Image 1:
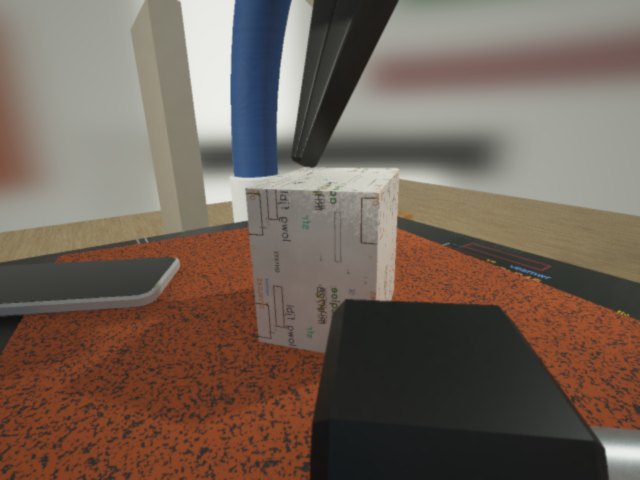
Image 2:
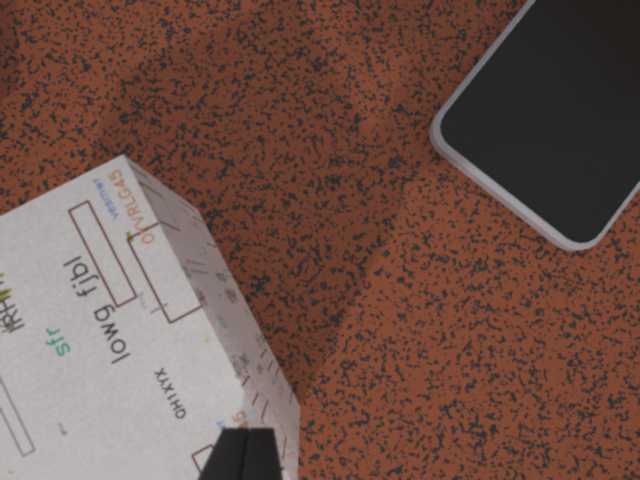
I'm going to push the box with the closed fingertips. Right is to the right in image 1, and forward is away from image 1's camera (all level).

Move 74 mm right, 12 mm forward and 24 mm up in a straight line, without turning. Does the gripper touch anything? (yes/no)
no
